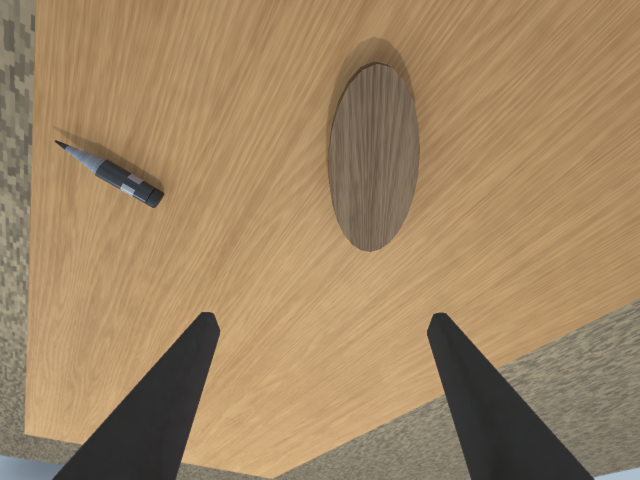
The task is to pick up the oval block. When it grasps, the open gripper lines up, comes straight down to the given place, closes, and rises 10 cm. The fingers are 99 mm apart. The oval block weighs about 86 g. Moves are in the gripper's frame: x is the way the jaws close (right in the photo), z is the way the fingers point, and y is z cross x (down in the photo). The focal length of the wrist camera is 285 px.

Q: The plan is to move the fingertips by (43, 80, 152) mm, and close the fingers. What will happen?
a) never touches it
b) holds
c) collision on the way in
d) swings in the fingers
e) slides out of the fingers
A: e

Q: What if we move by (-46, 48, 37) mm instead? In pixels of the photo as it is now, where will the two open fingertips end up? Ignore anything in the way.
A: (182, 318) and (328, 319)

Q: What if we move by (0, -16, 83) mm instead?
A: (248, 201) and (398, 201)
